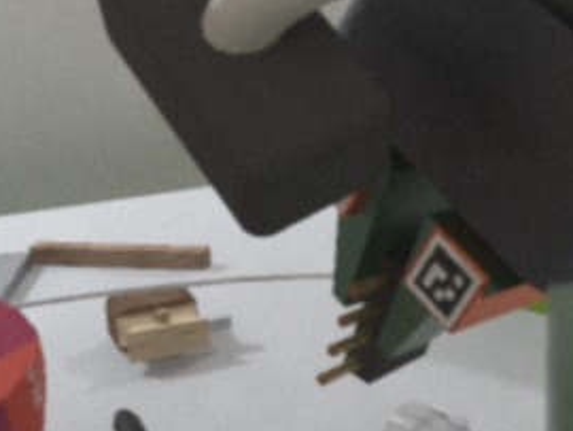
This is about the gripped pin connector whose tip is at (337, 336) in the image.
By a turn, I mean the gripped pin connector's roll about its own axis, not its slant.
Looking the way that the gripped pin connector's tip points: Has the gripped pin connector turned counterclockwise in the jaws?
no
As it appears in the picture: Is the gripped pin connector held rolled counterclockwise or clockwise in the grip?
counterclockwise
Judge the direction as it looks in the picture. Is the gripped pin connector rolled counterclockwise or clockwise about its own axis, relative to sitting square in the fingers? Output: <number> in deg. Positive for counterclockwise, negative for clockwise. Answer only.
14
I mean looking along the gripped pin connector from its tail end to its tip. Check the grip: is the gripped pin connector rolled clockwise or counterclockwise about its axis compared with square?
clockwise
